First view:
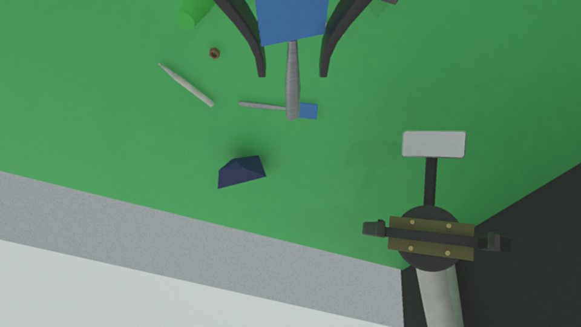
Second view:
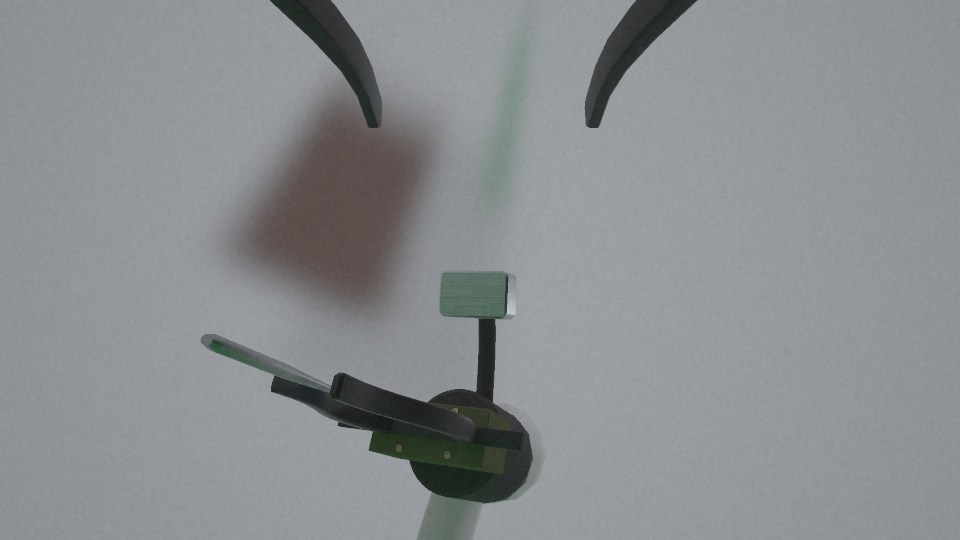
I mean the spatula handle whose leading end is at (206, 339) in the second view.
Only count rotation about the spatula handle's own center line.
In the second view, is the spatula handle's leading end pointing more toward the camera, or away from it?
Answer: toward
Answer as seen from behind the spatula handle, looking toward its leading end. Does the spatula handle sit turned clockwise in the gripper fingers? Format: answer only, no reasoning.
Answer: no
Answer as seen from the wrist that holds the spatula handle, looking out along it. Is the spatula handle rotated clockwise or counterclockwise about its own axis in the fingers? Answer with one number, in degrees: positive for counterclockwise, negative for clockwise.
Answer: 14
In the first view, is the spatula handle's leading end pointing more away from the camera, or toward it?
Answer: away
